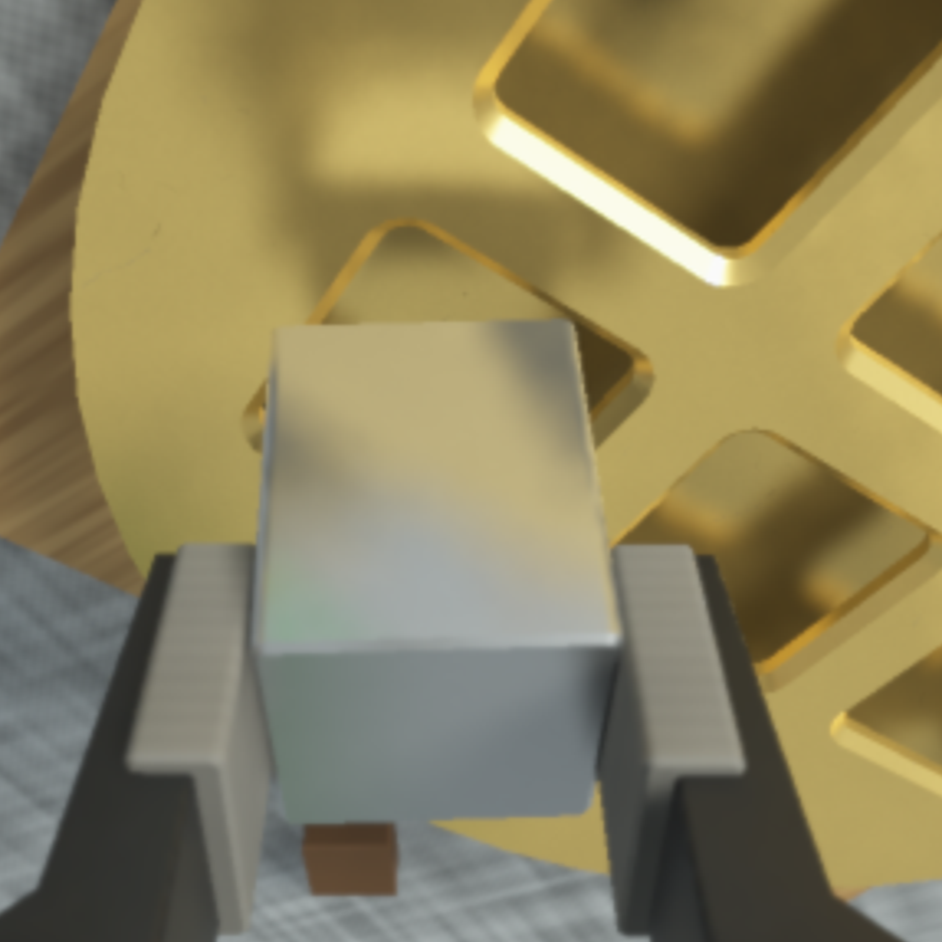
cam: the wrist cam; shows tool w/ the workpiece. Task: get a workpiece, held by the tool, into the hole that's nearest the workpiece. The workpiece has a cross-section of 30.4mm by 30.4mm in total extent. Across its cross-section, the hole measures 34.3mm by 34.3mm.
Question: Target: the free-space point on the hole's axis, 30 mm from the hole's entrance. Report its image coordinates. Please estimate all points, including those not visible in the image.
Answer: (434, 584)
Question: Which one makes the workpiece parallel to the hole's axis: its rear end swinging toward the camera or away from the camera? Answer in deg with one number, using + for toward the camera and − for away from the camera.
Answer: 7
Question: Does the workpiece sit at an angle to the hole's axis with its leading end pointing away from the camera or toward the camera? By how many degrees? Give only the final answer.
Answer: Toward, 7°
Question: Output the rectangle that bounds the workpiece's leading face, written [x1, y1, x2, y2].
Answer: [276, 319, 567, 518]
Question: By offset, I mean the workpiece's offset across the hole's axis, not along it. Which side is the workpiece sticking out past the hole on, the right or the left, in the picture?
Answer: left
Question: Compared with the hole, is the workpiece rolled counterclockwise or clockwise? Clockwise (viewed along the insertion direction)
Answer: Counterclockwise
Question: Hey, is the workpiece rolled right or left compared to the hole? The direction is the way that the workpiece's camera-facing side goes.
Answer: Left
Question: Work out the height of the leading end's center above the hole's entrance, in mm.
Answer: 12.3 mm
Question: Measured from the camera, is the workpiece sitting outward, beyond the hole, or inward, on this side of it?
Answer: Inward
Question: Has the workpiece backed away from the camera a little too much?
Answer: No
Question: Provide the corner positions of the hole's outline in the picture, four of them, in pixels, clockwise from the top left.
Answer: (397, 223), (649, 374), (479, 550), (247, 433)
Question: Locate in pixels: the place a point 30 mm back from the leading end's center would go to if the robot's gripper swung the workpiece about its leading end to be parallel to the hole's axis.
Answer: (410, 631)
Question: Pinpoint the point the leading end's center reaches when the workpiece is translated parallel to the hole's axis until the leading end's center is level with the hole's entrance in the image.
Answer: (427, 360)
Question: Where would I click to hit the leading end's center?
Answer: (422, 426)
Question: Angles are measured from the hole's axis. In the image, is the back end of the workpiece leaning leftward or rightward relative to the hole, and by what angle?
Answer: Rightward, 4°
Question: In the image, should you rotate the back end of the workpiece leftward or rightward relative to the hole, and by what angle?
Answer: Leftward, 4°
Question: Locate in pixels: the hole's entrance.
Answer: (442, 404)
